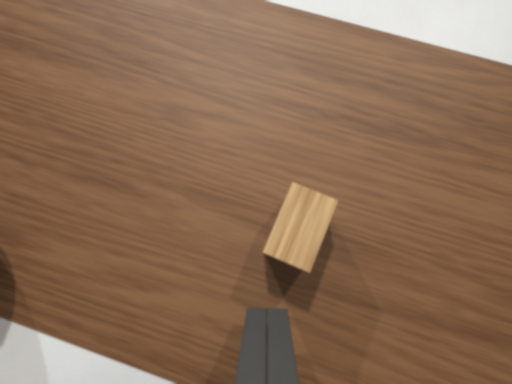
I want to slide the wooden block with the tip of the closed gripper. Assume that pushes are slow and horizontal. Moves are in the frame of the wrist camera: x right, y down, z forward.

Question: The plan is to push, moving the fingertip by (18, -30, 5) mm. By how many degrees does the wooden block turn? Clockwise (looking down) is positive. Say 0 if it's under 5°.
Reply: -25
